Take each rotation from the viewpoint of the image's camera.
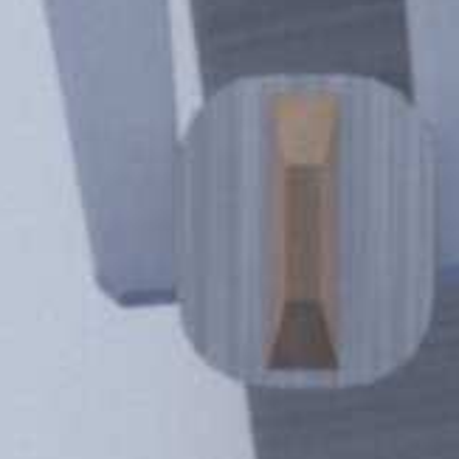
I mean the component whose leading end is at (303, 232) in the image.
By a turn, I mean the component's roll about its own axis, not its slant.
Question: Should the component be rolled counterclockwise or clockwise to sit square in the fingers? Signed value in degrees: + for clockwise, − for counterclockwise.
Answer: -4
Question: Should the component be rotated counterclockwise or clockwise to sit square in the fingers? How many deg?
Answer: 4° counterclockwise
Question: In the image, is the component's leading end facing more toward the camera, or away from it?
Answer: Toward
